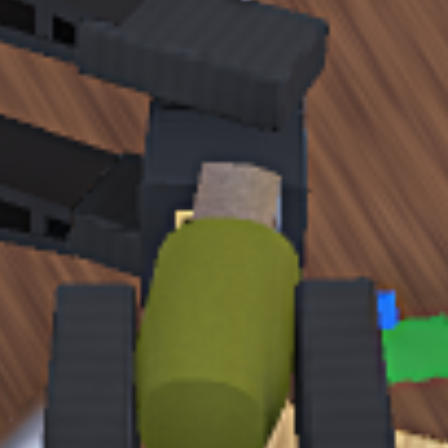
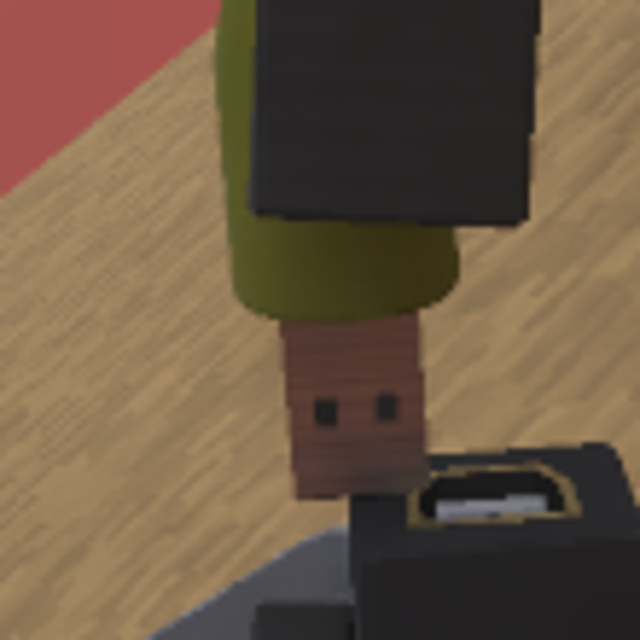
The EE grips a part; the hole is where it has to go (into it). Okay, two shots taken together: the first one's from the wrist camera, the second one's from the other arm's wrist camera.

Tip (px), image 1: x=242, y=197
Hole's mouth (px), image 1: x=222, y=252
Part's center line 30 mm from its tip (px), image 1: x=205, y=408
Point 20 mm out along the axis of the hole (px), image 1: x=215, y=386
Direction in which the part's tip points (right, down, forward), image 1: [0.12, -0.37, 0.92]
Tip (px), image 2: x=360, y=473
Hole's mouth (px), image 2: x=490, y=494
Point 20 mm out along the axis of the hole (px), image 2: x=471, y=167
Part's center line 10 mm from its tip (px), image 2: x=348, y=319
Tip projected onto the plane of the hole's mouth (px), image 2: x=361, y=492
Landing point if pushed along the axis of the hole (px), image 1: x=242, y=189
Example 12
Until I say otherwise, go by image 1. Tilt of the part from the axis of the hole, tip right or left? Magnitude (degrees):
Right, 5°
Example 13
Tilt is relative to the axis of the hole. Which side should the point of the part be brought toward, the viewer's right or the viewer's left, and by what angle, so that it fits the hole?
The viewer's left, 5°
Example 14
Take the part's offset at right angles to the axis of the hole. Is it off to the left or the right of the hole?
right
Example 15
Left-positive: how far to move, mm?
2 mm
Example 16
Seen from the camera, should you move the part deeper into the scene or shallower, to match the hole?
Deeper
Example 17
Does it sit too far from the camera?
No.
